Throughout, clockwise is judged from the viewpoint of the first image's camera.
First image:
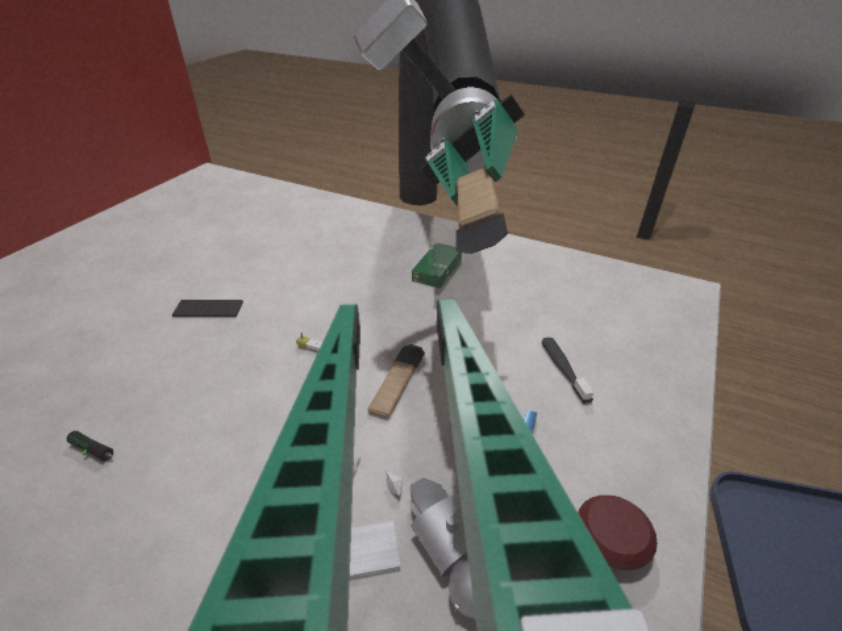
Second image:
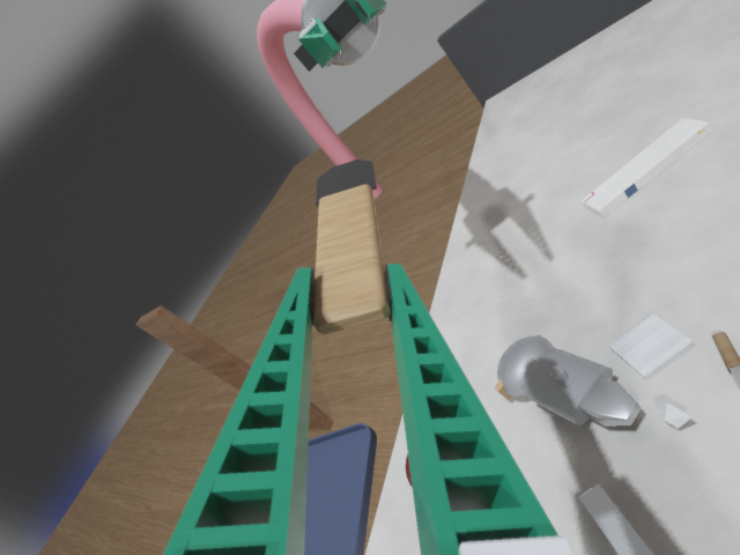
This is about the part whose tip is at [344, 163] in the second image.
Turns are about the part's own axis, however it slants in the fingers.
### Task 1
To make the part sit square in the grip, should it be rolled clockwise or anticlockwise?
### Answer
anticlockwise
